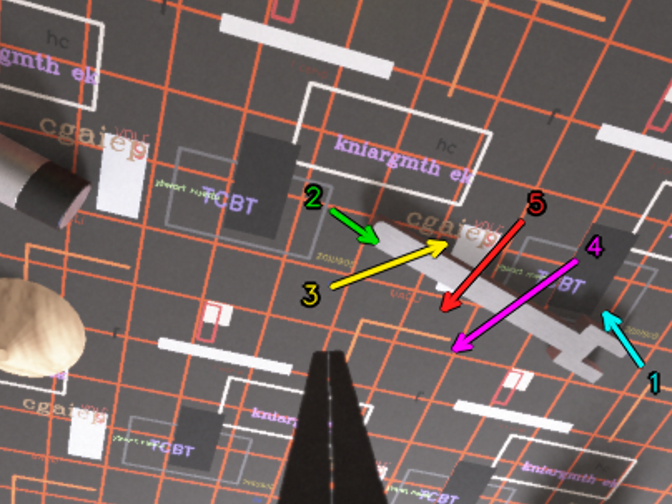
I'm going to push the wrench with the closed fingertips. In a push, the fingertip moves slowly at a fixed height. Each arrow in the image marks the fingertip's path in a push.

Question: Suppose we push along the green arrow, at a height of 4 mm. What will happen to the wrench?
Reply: It slides along with almost no turn.
